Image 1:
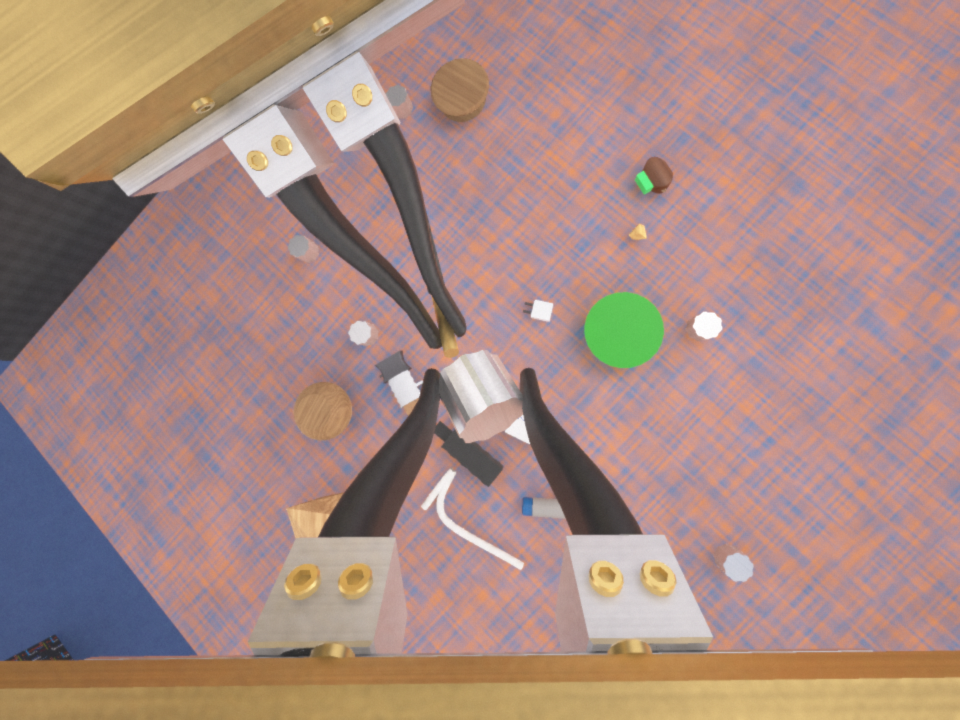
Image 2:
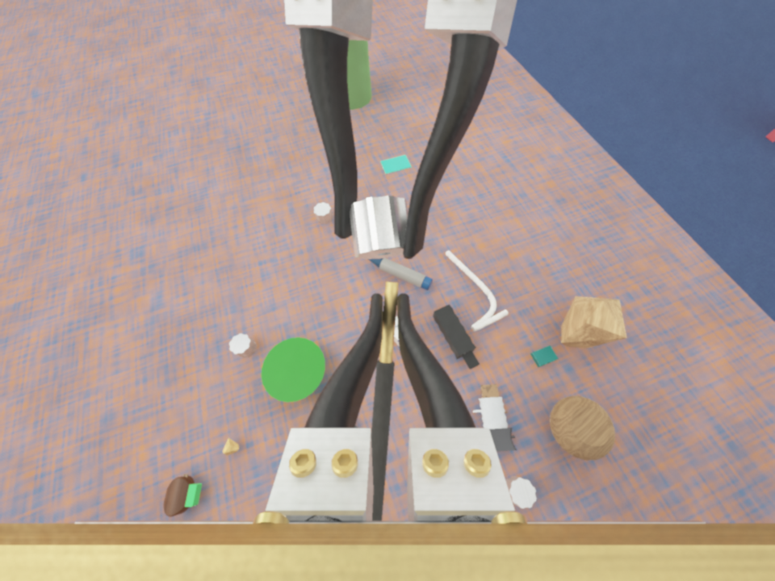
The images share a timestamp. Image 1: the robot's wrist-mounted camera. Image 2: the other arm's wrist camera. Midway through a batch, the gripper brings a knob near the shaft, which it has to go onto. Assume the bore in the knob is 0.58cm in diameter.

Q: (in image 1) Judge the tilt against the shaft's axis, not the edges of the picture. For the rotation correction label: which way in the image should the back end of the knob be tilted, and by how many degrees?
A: Left, 13°

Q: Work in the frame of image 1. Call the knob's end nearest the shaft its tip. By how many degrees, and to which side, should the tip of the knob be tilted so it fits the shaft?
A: 13° to the right

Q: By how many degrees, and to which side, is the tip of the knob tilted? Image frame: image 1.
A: 13° to the left

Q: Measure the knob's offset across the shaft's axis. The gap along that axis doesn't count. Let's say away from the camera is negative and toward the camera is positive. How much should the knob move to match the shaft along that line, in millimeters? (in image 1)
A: -2 mm

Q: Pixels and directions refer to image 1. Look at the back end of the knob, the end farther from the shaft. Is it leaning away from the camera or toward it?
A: Away

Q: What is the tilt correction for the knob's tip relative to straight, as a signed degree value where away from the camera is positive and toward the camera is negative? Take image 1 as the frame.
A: +2°

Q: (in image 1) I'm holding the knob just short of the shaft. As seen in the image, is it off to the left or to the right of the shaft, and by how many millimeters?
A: To the right, 4 mm
